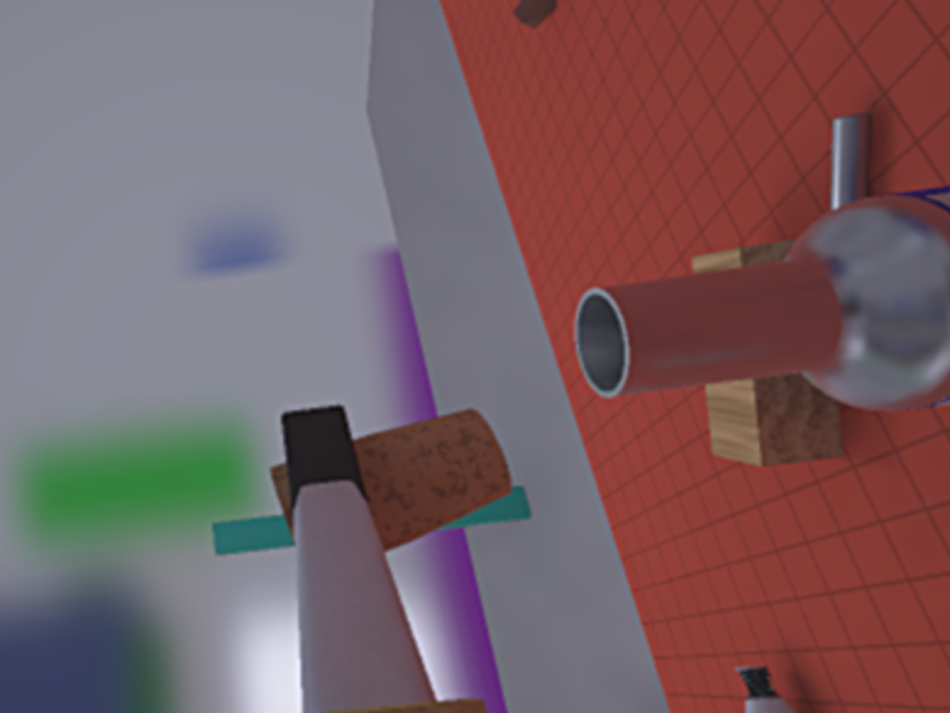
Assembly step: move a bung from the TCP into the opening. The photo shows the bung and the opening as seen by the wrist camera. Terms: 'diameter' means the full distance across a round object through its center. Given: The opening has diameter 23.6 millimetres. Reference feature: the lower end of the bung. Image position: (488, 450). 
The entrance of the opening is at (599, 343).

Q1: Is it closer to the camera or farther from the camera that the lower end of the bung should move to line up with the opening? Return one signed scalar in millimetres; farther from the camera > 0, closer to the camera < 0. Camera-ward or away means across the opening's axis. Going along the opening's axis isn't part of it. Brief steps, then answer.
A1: Tip at (488, 450), opening at (599, 343)
Gap along the axis ≈ 36.2 mm
Pushed straight in, it lands at (676, 427)
Its miss has a component of 60.1 px closer to the camera
Scale that way ≈ 2.35 px/mm
Offset = 60.1 / 2.35 = 25.6 mm
So: +25.6
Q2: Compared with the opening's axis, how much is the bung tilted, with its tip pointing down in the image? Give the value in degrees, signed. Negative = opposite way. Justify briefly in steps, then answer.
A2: Tip at (488, 450)
30 mm back along its center line: (348, 502)
If it were straight, that would be at (339, 469)
The difference has a component of 33.5 px down in the image
At about 4.94 px/mm, that's 33.5 / 4.94 = 6.8 mm
Its back end leans asin(6.8 / 30) = 13° that way, so its tip points up in the image
So: -13
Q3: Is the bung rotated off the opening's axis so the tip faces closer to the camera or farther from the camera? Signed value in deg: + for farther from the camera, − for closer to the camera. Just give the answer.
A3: 0
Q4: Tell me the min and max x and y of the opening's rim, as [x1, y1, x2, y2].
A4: [577, 293, 625, 392]
